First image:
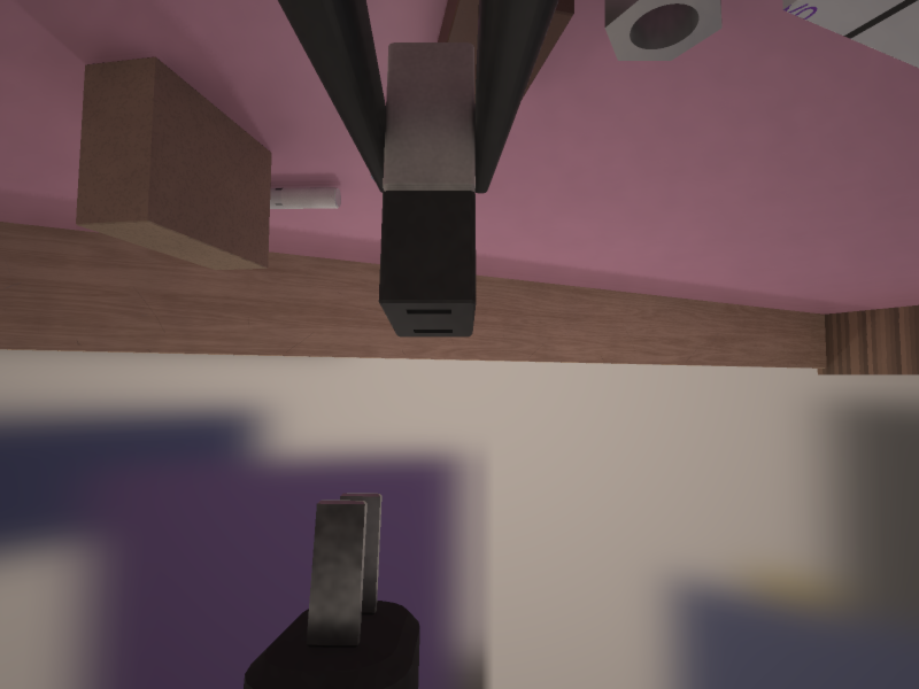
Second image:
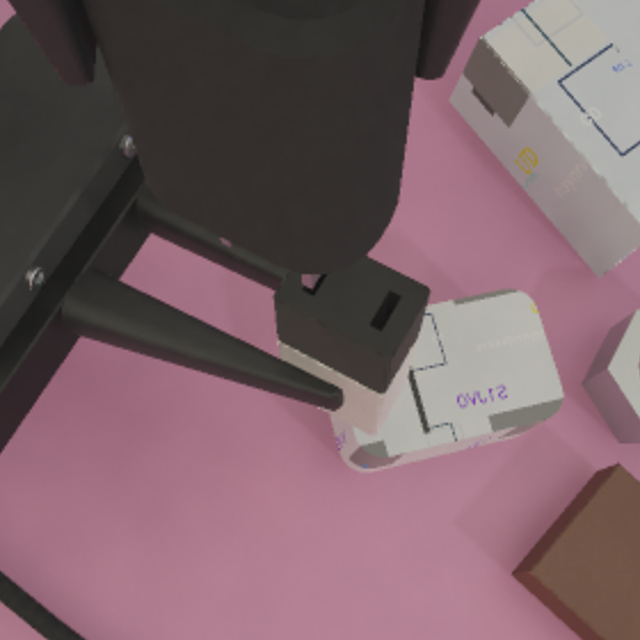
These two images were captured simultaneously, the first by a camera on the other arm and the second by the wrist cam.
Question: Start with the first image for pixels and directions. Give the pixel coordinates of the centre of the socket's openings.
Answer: [431, 322]
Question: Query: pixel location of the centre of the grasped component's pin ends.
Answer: [352, 496]
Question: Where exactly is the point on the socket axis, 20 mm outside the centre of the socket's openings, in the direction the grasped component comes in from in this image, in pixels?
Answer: [429, 441]
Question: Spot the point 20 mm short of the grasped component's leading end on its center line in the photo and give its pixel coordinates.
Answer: [343, 651]
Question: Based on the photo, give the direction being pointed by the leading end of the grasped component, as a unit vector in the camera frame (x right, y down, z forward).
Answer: [0.01, -0.97, 0.23]
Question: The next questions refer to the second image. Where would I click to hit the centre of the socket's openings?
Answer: [351, 293]
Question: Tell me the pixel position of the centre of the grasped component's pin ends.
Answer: [278, 248]
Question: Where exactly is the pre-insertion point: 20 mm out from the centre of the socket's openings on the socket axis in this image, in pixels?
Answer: [356, 236]
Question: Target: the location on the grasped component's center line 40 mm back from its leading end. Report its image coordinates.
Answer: [256, 60]
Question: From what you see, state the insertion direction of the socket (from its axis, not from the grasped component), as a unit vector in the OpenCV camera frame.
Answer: [0.04, 0.30, 0.95]
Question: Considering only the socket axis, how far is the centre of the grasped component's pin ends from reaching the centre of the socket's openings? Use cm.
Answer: 2.79 cm
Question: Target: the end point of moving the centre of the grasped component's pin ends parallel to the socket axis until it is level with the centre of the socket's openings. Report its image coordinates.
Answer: [284, 326]
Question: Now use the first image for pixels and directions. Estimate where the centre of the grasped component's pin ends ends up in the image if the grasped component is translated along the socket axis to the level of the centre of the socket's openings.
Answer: [361, 311]
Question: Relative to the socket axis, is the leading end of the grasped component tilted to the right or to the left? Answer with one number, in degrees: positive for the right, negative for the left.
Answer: 1
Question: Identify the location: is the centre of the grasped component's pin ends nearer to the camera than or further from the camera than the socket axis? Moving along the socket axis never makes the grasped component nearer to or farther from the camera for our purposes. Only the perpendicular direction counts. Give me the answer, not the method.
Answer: Nearer
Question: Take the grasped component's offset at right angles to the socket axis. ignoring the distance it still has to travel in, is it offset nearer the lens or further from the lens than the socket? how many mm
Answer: nearer the lens, 5.2 mm
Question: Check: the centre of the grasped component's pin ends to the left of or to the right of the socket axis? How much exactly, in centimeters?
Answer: Left, 1.14 cm
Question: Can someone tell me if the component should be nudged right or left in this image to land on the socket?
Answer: It should be nudged right.
